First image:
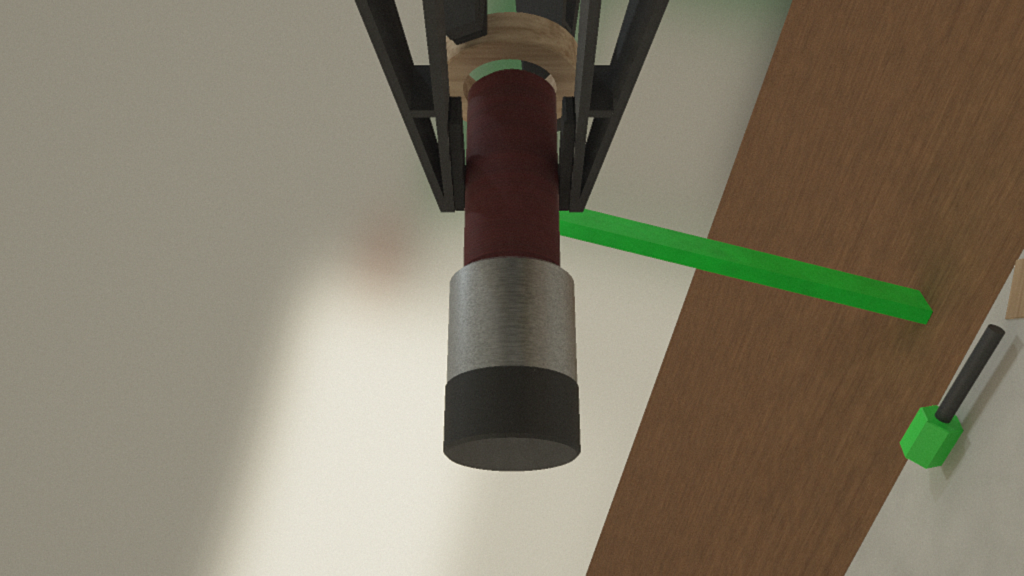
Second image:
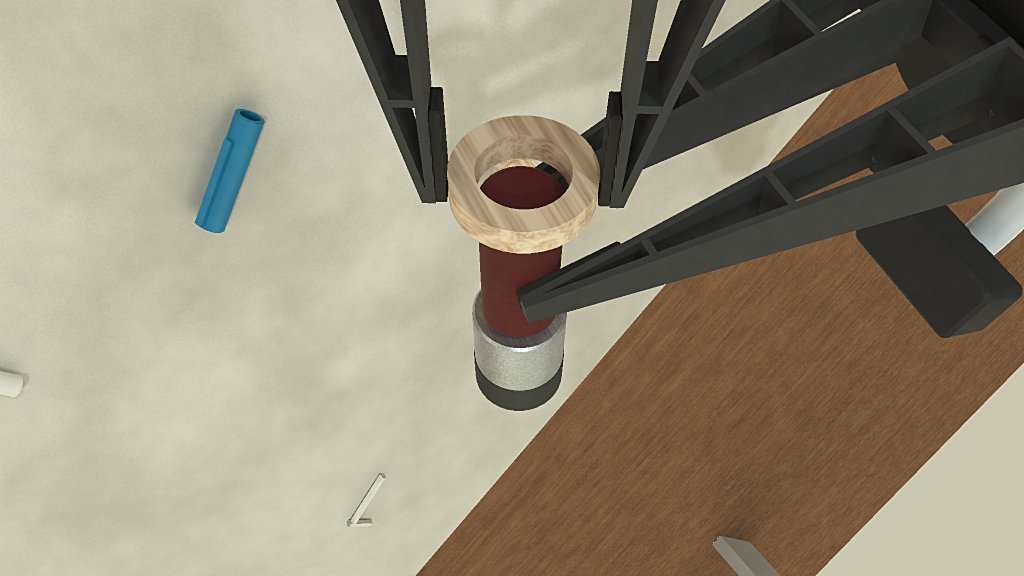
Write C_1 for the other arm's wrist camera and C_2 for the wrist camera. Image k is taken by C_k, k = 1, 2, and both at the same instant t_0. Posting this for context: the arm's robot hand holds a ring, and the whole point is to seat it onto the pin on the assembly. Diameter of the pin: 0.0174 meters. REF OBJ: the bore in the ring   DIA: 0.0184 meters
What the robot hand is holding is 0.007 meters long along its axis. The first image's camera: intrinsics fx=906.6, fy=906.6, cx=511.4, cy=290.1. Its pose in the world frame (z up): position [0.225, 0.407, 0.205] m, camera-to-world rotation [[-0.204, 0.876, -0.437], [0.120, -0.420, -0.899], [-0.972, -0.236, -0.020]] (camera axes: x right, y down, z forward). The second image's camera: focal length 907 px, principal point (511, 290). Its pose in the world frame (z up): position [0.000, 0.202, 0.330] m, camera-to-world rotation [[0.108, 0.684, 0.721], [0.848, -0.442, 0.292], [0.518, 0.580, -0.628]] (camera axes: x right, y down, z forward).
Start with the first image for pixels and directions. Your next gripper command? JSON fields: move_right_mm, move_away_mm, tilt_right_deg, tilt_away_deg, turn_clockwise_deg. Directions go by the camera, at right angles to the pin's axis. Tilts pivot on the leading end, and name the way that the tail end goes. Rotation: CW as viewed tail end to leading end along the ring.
{"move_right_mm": 0.4, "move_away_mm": 0.1, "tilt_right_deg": 0, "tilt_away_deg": 0, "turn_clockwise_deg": 0}
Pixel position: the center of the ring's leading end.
(509, 89)
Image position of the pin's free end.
(511, 90)
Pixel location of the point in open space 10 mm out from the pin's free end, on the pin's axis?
(511, 50)
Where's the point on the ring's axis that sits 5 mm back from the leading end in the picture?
(509, 69)
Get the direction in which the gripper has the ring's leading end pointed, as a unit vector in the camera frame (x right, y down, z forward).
[0.00, 0.91, -0.42]
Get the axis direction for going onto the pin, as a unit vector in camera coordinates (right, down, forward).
[0.00, 0.91, -0.42]
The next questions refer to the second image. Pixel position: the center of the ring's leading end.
(523, 194)
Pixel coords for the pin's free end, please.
(521, 193)
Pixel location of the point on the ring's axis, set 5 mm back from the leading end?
(523, 177)
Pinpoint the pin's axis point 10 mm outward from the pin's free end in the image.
(521, 158)
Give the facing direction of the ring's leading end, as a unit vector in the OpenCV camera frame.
[-0.01, 0.55, 0.83]
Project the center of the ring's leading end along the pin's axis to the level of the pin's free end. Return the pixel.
(522, 195)
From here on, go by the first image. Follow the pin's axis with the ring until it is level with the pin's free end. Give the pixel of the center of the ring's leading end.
(509, 90)
